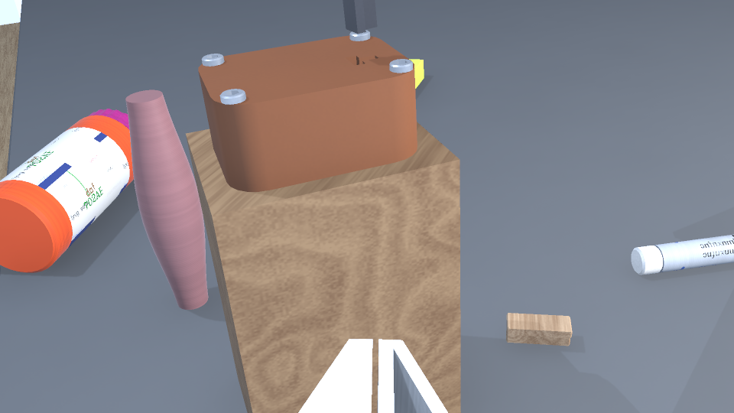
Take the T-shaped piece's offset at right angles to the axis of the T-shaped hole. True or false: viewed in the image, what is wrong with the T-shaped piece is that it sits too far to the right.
True
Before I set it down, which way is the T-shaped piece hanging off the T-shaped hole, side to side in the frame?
Right
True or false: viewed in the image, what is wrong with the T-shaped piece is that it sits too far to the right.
True
